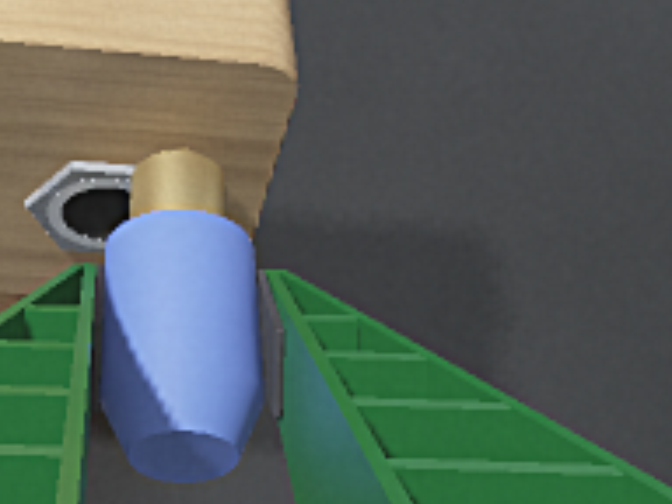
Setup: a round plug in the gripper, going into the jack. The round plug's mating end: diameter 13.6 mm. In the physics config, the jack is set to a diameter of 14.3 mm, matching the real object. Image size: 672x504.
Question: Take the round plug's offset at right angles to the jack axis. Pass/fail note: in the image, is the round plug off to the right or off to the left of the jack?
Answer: Off to the right
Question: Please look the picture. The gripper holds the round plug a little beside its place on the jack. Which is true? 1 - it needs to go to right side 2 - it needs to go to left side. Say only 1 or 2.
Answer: 2
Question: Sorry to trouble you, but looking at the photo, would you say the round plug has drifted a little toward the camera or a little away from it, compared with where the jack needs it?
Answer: toward
